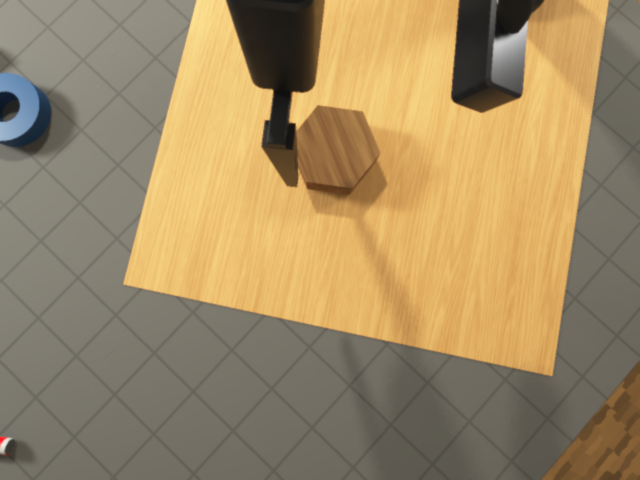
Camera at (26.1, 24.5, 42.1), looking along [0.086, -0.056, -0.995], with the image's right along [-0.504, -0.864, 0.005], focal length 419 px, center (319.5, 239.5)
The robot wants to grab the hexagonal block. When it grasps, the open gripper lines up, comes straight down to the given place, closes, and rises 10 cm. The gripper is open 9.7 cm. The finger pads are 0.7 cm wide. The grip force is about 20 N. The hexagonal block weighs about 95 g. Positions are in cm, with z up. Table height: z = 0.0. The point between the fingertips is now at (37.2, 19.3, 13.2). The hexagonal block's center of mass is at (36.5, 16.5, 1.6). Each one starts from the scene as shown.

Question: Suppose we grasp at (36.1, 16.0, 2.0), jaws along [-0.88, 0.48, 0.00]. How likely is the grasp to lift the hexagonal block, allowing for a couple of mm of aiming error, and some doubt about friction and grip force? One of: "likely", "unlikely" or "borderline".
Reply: likely

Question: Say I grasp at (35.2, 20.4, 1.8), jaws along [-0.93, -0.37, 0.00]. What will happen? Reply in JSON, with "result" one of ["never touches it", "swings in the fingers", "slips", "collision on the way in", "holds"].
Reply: {"result": "slips"}

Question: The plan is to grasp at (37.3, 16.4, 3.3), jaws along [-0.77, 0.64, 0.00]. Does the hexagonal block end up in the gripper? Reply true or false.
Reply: false

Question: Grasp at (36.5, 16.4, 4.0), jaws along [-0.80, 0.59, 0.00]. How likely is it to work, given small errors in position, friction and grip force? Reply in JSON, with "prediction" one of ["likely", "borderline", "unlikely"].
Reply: {"prediction": "unlikely"}

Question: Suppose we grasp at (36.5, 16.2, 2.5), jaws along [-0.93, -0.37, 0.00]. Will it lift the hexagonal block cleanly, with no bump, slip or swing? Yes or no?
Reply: Yes

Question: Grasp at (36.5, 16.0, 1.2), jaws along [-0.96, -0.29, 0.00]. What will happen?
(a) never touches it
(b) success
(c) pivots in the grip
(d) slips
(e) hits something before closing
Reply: b

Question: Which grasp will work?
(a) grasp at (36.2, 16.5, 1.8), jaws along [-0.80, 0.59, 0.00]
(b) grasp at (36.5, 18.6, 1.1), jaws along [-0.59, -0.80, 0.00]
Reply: (a)

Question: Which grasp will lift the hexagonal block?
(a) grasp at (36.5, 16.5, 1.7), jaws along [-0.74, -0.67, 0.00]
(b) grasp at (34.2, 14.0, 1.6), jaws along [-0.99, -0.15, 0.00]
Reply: (a)

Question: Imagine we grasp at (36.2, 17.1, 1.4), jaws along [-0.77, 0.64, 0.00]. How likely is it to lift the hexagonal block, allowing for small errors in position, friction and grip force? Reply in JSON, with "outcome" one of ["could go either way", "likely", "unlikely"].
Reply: {"outcome": "likely"}
